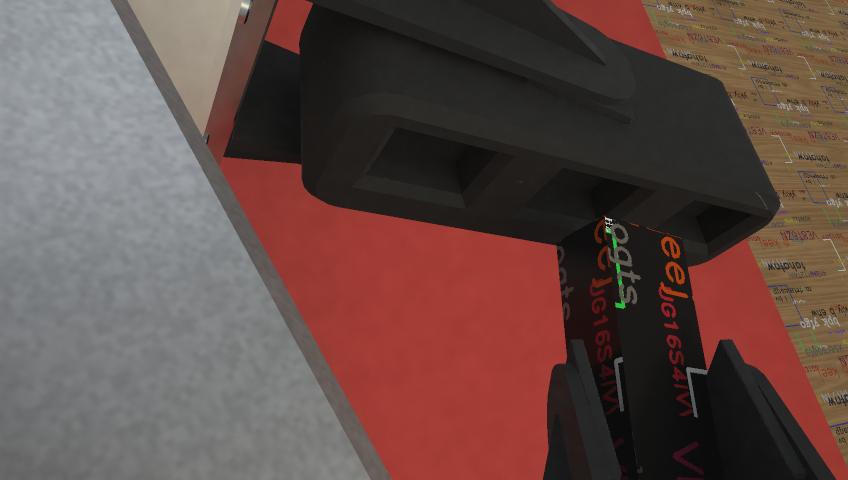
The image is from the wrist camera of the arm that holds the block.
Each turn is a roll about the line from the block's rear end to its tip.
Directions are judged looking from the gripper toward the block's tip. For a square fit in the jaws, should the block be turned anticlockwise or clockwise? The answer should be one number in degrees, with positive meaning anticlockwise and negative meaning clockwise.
28
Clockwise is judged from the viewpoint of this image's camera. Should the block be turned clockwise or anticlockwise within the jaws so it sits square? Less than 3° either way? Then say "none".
Anticlockwise
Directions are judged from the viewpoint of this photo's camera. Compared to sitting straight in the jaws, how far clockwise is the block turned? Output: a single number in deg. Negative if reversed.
28
